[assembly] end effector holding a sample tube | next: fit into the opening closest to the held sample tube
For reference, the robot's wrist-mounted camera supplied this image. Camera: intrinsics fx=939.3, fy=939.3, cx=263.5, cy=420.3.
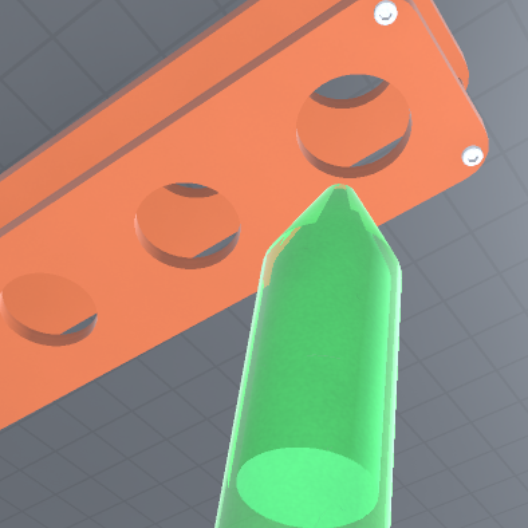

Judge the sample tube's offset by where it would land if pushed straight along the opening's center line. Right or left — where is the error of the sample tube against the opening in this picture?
Left
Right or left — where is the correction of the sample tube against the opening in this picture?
Right
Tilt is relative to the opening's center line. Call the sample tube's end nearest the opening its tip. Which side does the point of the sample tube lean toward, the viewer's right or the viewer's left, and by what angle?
The viewer's right, 7°
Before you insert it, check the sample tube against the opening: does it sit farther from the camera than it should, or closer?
Closer
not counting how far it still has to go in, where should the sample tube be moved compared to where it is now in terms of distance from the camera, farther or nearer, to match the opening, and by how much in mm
farther, 6 mm
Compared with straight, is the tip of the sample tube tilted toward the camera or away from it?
The tip is tilted 3° toward the camera.
